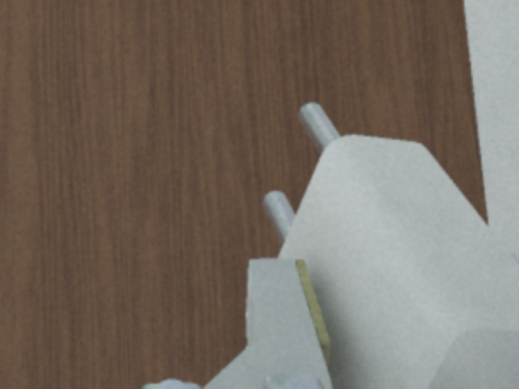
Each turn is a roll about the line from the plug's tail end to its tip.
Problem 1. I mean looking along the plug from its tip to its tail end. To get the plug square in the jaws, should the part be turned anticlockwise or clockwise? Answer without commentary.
Clockwise

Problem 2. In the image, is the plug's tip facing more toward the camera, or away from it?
Away

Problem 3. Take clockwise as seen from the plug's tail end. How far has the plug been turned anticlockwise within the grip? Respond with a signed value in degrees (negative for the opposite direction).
-16.1

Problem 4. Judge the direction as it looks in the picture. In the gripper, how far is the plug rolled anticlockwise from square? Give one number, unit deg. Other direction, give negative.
-16.1

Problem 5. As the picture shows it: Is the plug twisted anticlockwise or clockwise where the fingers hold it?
Clockwise
